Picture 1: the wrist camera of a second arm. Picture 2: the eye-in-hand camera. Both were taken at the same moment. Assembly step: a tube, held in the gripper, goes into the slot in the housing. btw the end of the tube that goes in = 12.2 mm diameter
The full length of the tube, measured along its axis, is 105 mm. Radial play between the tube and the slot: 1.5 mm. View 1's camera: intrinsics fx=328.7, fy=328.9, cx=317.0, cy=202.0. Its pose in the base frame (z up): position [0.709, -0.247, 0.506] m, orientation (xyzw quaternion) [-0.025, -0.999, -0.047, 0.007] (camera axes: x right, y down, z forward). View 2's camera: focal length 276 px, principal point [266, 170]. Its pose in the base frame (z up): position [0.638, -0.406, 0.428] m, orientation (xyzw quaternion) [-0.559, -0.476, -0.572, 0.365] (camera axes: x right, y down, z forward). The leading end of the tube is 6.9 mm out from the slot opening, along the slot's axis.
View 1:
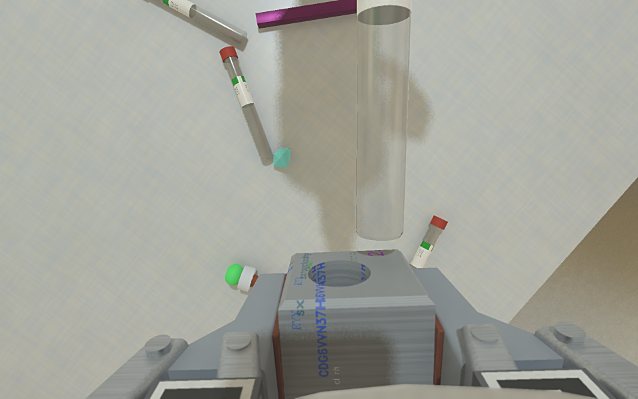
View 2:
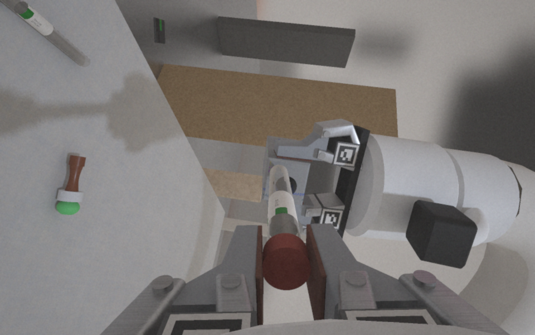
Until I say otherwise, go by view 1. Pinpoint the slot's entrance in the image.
[339, 272]
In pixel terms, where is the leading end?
[379, 234]
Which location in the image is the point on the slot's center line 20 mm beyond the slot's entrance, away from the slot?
[336, 191]
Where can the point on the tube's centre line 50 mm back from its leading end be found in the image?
[383, 26]
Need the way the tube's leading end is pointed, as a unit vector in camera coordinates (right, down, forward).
[0.01, 0.98, 0.18]
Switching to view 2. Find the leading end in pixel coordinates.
[278, 173]
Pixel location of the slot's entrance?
[286, 186]
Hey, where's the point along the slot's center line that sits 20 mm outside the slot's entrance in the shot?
[288, 197]
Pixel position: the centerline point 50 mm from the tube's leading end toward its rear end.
[280, 200]
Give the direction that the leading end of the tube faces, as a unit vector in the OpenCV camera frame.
[0.02, -0.26, 0.97]
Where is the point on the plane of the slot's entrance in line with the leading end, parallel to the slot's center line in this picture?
[278, 170]
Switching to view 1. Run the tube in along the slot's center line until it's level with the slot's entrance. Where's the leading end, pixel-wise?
[379, 259]
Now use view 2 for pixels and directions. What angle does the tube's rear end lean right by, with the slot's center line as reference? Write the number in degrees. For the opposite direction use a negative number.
-1
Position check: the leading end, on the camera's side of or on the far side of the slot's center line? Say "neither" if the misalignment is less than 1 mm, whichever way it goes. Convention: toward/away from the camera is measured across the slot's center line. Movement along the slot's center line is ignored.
Camera's side
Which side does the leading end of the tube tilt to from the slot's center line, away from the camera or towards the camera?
Away
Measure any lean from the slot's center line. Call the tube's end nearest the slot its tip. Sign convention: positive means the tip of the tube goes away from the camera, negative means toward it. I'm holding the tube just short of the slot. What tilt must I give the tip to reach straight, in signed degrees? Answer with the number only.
-2
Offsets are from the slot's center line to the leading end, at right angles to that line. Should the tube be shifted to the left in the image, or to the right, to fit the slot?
It should be shifted to the right.
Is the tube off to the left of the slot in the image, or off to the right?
It's off to the left.
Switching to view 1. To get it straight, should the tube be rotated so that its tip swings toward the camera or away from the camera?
Away from the camera
